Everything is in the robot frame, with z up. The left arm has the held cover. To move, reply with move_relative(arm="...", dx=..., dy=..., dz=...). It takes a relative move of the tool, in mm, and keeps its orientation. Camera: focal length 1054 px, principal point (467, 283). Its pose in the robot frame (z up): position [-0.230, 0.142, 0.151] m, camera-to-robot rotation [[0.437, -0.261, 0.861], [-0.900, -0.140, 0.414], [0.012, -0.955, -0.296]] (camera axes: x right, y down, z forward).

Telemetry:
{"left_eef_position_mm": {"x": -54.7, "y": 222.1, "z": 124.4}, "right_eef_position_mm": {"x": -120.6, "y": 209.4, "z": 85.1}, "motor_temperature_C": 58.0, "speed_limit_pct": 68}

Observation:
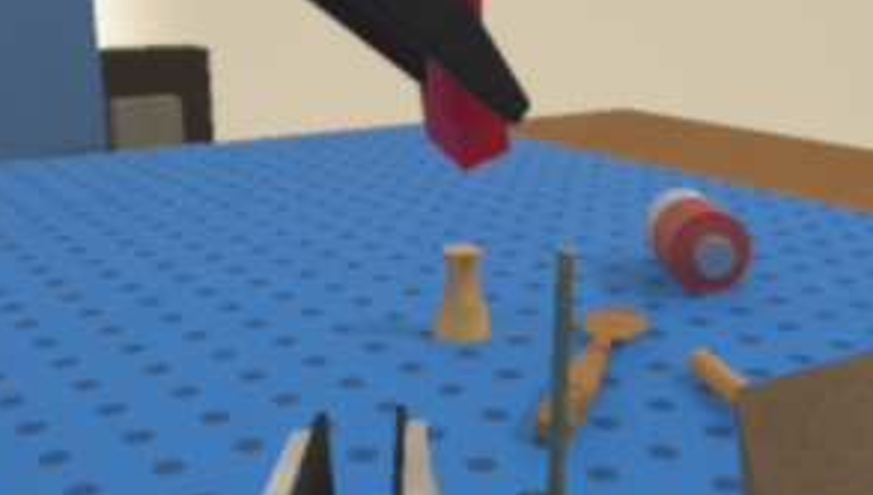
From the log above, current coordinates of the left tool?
{"x": -54.7, "y": 222.1, "z": 124.4}
